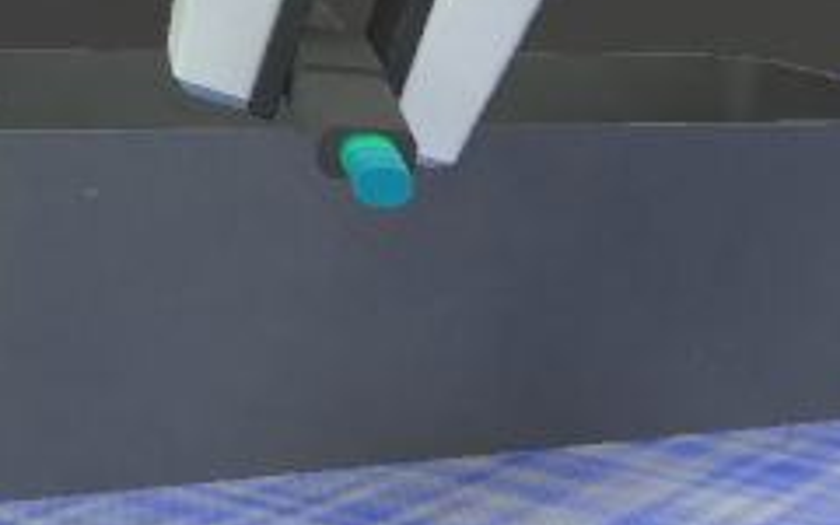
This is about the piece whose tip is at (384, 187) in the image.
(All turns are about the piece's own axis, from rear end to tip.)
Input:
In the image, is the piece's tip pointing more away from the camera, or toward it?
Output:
toward
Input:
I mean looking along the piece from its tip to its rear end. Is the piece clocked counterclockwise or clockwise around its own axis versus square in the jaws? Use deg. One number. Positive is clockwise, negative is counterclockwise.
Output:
-14
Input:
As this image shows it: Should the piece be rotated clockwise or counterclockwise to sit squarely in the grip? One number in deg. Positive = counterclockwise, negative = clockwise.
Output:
-14
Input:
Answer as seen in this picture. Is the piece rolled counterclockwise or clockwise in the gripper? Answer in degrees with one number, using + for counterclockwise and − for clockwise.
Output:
+14
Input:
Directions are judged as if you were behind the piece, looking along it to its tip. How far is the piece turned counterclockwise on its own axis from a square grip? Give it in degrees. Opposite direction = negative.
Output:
-14
